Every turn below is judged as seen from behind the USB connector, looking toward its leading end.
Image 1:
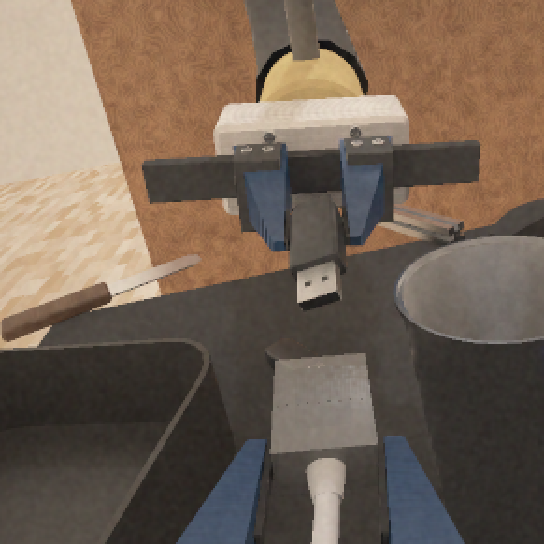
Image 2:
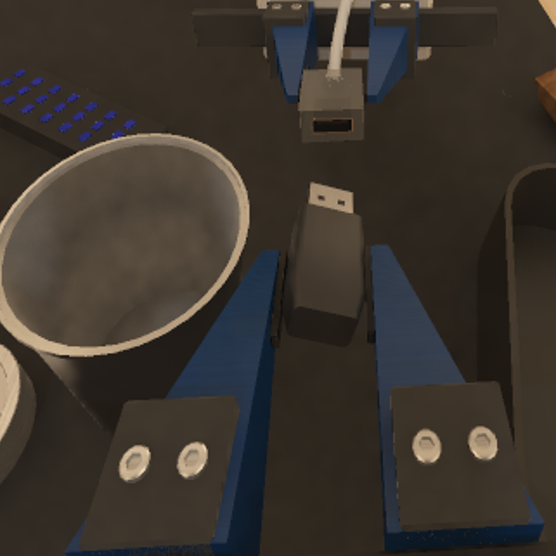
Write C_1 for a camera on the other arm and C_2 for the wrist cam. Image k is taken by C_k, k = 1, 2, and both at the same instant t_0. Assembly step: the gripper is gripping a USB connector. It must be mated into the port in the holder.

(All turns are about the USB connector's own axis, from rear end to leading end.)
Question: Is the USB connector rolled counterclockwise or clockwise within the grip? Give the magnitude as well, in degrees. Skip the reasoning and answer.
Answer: Clockwise, 19 degrees
